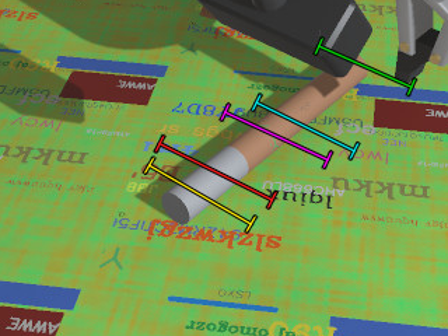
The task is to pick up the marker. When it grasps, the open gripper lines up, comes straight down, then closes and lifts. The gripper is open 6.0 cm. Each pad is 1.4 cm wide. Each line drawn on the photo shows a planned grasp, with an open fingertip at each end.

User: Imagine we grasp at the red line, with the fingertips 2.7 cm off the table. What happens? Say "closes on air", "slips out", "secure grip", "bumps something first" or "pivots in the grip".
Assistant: closes on air
